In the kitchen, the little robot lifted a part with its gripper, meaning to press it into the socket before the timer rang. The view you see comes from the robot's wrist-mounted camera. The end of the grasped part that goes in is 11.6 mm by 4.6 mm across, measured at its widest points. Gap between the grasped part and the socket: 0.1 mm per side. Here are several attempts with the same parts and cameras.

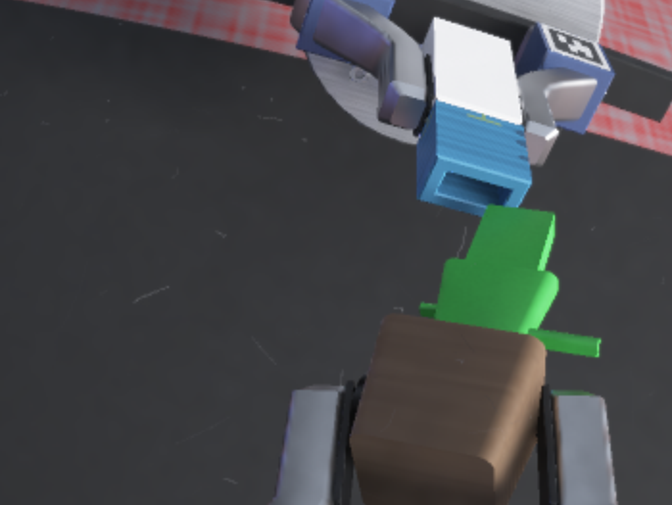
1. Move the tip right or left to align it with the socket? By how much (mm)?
left, 7.6 mm
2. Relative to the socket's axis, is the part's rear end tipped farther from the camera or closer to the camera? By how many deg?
closer, 6°
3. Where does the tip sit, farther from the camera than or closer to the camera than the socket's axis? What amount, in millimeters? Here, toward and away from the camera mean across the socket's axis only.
farther, 3.9 mm
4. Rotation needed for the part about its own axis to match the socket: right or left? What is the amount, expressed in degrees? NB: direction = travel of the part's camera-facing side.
right, 24°
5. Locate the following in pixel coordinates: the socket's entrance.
[474, 192]
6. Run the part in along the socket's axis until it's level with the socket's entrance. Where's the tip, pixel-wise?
[519, 204]

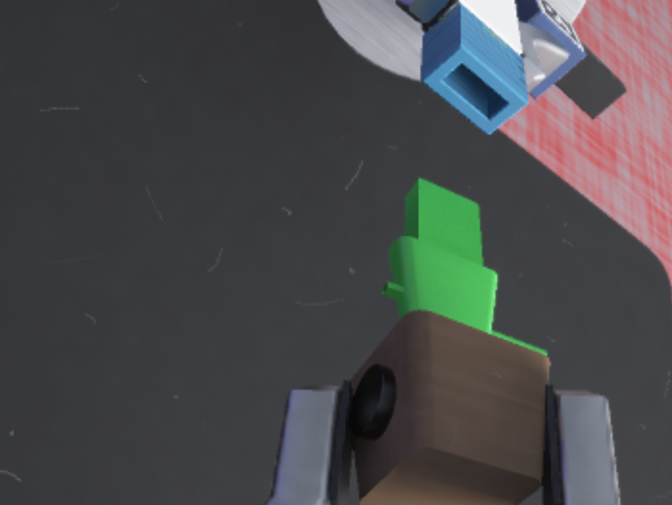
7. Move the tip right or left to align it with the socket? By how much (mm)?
right, 6.0 mm
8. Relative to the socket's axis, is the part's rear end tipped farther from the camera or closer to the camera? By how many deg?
farther, 1°
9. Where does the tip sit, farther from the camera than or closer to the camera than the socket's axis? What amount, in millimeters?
farther, 10.0 mm
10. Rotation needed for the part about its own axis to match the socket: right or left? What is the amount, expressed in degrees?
right, 14°
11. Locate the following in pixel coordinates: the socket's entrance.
[475, 92]
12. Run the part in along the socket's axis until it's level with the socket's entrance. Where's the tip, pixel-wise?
[442, 138]

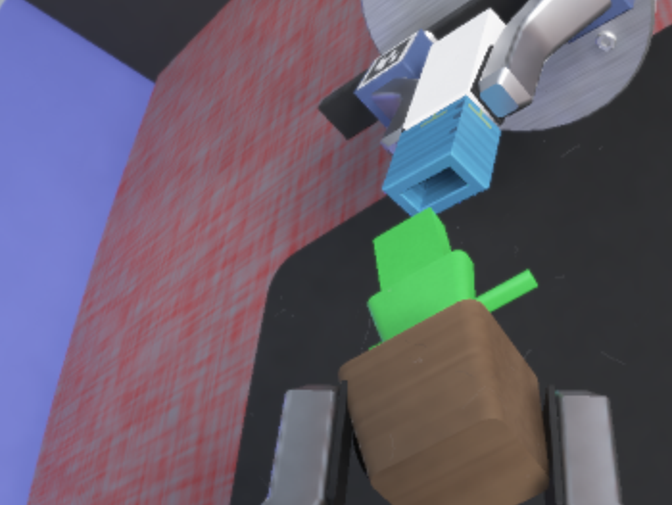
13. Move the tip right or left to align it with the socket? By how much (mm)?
right, 2.3 mm
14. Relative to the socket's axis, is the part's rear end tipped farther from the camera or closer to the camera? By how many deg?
closer, 17°
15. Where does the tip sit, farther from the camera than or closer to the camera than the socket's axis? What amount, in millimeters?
farther, 1.4 mm
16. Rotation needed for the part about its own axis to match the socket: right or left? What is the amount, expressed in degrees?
left, 11°
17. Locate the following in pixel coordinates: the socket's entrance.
[433, 190]
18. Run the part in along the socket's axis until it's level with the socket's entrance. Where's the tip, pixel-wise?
[420, 191]

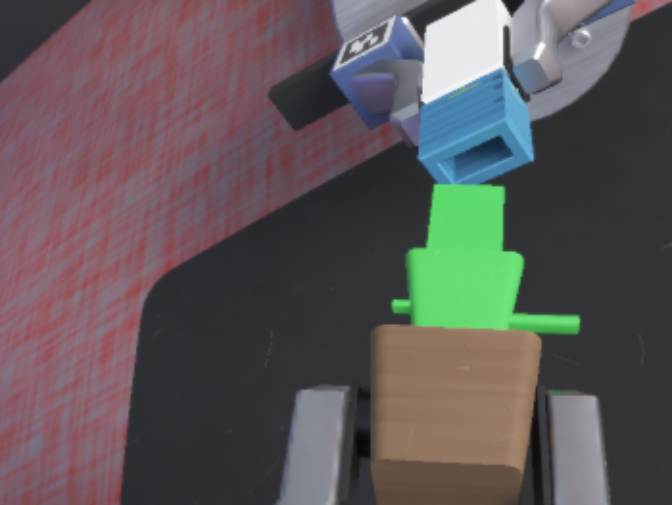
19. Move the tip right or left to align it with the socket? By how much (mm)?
right, 1.3 mm
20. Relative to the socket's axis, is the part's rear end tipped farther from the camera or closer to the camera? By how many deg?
farther, 2°
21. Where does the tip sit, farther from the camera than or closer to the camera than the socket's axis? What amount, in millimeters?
farther, 2.2 mm
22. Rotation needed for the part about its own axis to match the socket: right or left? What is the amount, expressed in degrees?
left, 30°
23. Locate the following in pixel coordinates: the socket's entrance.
[476, 160]
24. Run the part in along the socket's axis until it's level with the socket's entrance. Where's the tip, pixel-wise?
[468, 170]

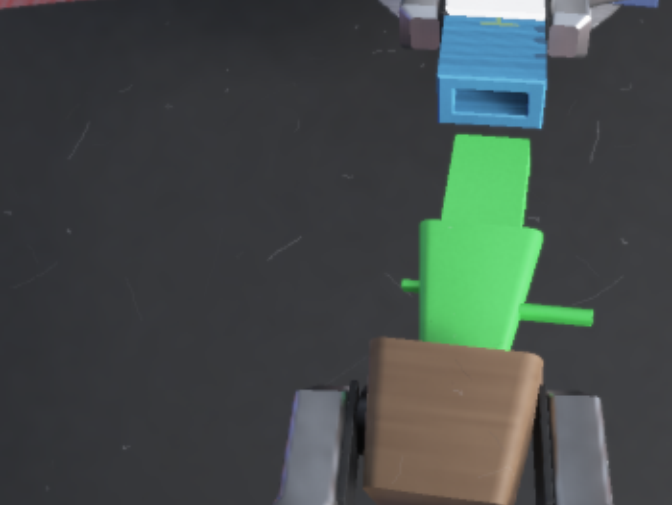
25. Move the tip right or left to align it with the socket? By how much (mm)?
left, 0.8 mm
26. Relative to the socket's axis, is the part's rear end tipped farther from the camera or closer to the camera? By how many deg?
farther, 11°
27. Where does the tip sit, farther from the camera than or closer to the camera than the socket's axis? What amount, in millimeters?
farther, 1.8 mm
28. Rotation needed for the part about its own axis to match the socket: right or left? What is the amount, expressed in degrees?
right, 4°
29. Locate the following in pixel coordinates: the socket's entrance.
[490, 103]
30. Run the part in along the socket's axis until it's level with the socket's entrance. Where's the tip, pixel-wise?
[495, 112]

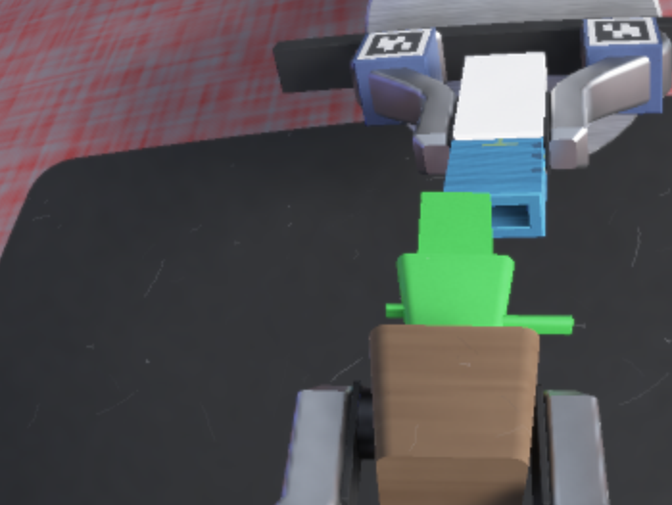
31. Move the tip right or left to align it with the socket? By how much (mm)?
right, 6.9 mm
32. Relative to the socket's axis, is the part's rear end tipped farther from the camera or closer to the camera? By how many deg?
closer, 1°
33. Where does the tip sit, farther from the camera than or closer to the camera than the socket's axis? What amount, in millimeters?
closer, 5.4 mm
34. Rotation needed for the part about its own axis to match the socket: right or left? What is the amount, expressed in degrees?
left, 8°
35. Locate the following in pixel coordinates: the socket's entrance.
[494, 217]
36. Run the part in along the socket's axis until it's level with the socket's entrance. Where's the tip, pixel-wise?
[457, 189]

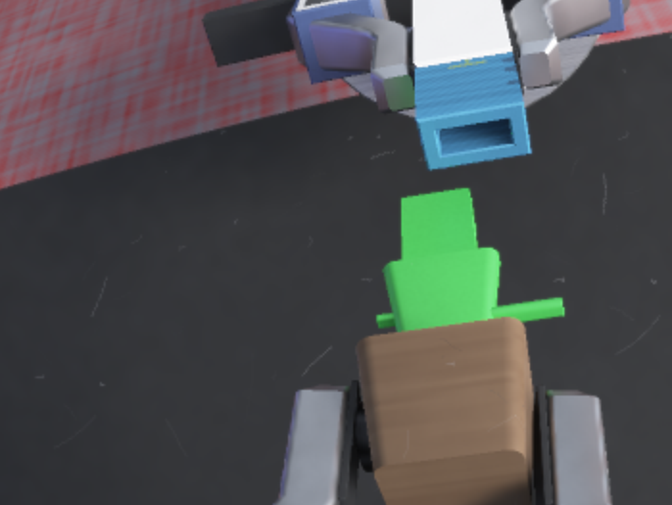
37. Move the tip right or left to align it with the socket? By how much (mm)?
right, 7.1 mm
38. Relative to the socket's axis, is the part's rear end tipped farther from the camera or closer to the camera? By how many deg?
farther, 1°
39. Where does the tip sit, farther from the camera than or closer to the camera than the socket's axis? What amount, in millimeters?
farther, 12.4 mm
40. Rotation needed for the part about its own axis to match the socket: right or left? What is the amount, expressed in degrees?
left, 1°
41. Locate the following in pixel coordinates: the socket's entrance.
[474, 138]
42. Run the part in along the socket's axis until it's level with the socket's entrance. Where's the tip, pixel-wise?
[437, 201]
